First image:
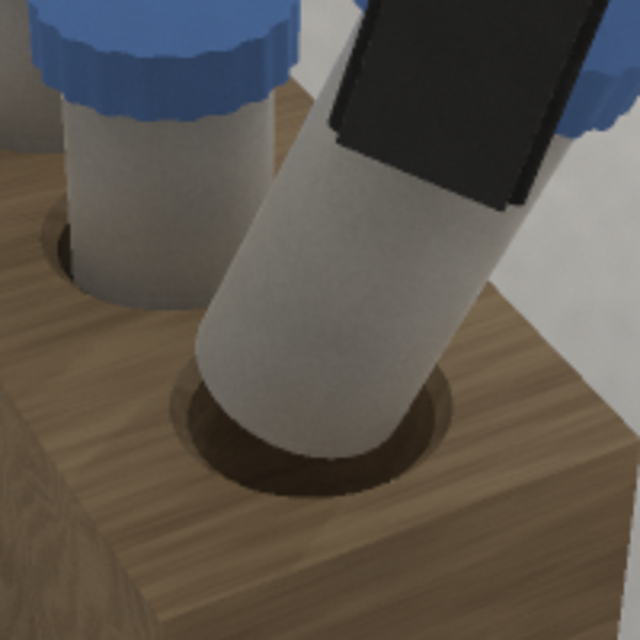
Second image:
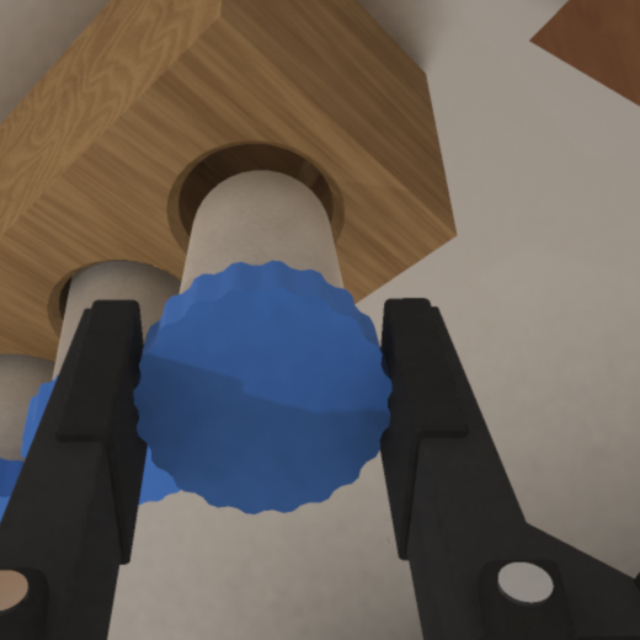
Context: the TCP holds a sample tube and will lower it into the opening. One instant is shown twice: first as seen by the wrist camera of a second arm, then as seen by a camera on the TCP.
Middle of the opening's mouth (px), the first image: (312, 402)
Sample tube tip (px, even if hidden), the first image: (298, 376)
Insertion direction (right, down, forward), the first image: [-0.09, 0.81, 0.58]
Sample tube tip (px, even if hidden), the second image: (261, 238)
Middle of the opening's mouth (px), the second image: (256, 216)
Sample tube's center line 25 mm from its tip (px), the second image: (262, 288)
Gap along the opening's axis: 4.5 mm
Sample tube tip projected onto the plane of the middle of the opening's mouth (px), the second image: (261, 222)
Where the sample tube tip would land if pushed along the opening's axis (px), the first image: (298, 405)
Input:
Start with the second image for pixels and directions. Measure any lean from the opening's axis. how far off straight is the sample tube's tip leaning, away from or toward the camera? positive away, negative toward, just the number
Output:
+22°
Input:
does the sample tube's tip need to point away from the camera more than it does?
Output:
no
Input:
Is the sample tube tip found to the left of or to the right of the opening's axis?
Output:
Right
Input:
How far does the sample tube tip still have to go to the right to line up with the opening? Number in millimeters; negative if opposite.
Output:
-1.1
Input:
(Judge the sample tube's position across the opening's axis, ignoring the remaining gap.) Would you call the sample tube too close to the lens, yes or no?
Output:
No
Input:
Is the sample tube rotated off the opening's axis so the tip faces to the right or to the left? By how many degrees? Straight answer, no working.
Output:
0°
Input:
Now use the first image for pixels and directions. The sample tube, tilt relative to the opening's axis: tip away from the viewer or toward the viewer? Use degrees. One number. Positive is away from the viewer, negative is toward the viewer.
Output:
7
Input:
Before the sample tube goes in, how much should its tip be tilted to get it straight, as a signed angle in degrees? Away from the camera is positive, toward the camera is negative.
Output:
-7°
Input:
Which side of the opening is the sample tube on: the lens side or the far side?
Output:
the lens side
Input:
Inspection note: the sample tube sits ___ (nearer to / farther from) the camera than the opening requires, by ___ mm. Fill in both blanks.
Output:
Nearer to, 0.6 mm
